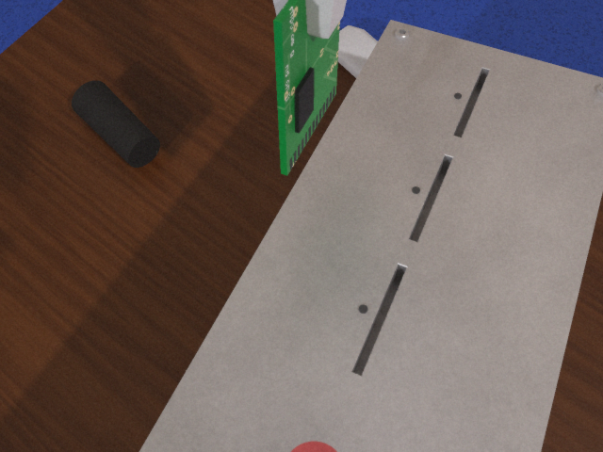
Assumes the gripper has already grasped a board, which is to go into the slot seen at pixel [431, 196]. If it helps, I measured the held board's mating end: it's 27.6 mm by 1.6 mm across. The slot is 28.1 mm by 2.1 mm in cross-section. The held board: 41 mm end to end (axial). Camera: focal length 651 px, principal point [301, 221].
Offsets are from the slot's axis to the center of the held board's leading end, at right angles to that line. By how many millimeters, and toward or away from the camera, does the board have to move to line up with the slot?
2 mm toward the camera.
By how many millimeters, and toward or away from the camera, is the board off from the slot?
2 mm away from the camera.
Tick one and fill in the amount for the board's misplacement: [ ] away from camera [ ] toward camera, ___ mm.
Away from camera, 2 mm
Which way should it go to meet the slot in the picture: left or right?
Right
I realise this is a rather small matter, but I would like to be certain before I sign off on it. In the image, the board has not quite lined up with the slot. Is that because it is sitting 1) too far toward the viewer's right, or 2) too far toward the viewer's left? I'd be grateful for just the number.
2
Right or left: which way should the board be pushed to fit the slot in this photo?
It should be pushed to the right.
